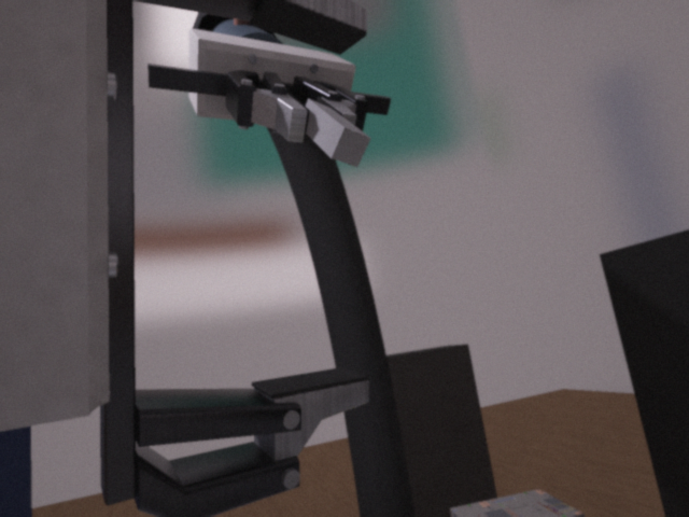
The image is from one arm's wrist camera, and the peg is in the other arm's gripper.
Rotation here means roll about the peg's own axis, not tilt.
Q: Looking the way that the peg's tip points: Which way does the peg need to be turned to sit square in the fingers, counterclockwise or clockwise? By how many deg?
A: clockwise, 14°
